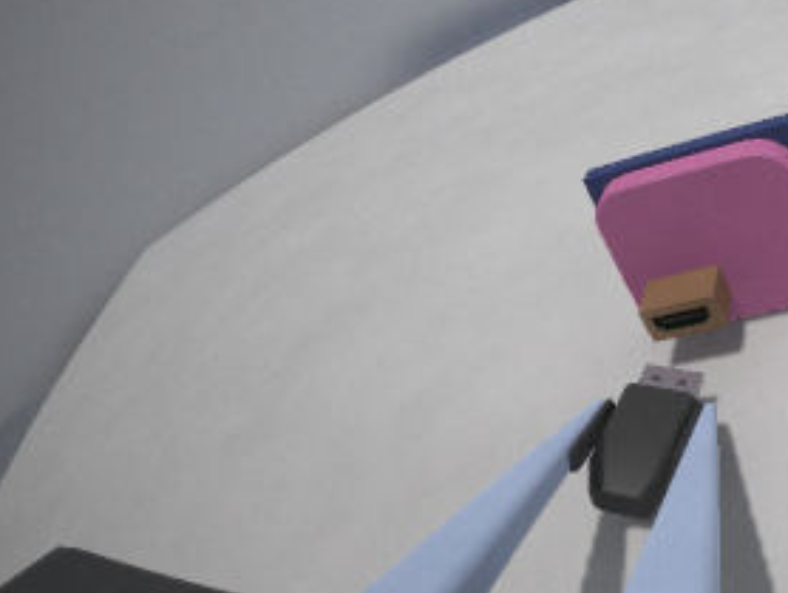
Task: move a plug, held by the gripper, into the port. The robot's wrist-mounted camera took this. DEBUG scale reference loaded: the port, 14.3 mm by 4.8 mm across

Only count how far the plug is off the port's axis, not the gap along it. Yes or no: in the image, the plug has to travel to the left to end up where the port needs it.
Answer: Yes
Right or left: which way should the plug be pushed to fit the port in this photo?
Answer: It should be pushed to the left.
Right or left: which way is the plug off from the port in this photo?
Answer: It's off to the right.
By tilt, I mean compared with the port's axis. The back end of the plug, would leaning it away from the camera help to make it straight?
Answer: No
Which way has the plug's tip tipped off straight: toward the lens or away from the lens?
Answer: Toward the lens, by 6°.
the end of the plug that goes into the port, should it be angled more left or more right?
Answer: left
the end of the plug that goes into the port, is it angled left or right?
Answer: right
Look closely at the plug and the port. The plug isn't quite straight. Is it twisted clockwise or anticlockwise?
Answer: clockwise
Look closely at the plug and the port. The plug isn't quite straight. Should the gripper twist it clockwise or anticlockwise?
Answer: anticlockwise
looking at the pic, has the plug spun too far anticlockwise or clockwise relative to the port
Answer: clockwise
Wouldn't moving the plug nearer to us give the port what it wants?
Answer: Yes
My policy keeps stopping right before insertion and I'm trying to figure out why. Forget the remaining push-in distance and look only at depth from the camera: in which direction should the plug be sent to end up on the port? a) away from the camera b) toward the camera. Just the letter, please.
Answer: b
